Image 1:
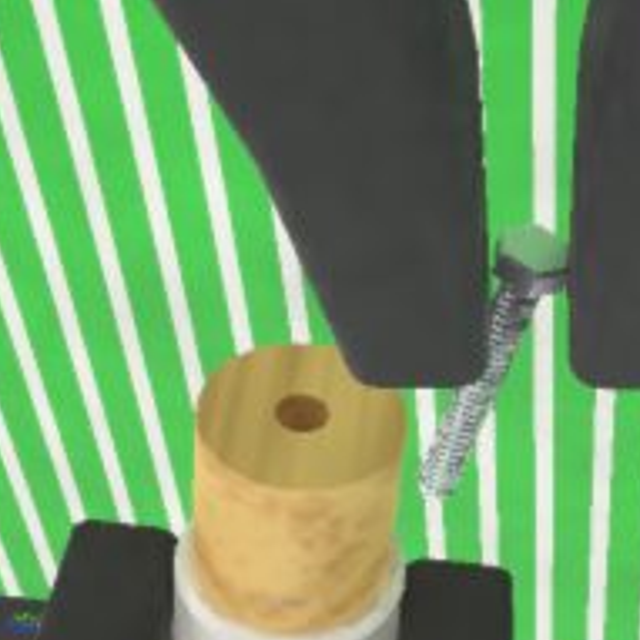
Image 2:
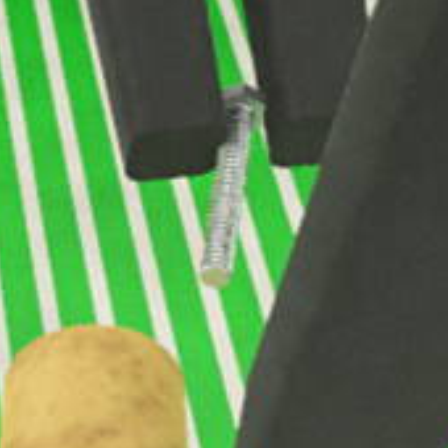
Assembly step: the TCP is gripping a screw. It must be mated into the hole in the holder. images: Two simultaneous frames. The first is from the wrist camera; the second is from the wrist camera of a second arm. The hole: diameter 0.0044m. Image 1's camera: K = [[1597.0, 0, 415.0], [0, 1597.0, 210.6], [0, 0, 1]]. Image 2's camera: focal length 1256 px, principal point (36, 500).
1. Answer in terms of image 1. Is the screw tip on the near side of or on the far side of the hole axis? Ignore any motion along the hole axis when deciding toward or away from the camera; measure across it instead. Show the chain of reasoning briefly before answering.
Image 1: tip at (435, 483), hole at (302, 413)
Image 2: tip at (214, 277), hole at (93, 392)
Let g be the gap along the axis, d the offset away from image 1's camera, and s the offset to the right in image 1
s ≈ 10.9 mm
In image 1 it looks -4.5 mm out along the axis: 0.72 g + 0.69 d - 0.04 s = -4.5
In image 2 it looks 10.2 mm out along the axis: 0.71 g - 0.7 d - 0.01 s = 10.2
Solving: g = 4.3 mm, d = -10.4 mm
Final answer: near side
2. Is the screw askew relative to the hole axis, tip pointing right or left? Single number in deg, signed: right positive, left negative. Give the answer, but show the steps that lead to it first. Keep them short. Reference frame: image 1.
Tip at (435, 483)
20 mm back along its center line: (514, 301)
If it were straight, that would be at (466, 274)
The difference has a component of 49.3 px right
At about 15.0 px/mm, that's 49.3 / 15.0 = 3.3 mm
Its rear end leans asin(3.3 / 20) = 9° that way, so its tip points left
Final answer: -9
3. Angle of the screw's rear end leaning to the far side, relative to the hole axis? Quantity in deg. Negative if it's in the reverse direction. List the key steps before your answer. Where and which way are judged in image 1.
Tip at (435, 483)
20 mm back along its center line: (514, 301)
If it were straight, that would be at (466, 274)
The difference has a component of 16.9 px to the near side
At about 9.41 px/mm, that's 16.9 / 9.41 = 1.8 mm
Its rear end leans asin(1.8 / 20) = 5° that way, so its tip points to the far side
Final answer: -5
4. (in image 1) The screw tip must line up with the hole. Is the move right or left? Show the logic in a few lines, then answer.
Tip at (435, 483), hole at (302, 413)
Gap along the axis ≈ 4.2 mm
Pushed straight in, it lands at (429, 522)
Its miss has a component of 138.5 px right
Scale that way ≈ 12.74 px/mm
Offset = 138.5 / 12.74 = 10.9 mm
Final answer: left
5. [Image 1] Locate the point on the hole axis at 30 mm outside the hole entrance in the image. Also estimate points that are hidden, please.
(326, 101)
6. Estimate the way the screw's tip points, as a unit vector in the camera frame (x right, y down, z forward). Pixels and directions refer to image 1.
[-0.25, 0.72, 0.65]
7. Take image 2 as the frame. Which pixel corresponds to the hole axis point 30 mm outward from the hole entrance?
(93, 198)
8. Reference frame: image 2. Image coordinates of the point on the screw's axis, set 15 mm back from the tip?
(231, 167)
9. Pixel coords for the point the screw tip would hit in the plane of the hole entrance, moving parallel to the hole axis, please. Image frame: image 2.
(217, 309)
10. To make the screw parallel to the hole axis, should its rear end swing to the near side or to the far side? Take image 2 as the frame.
far side
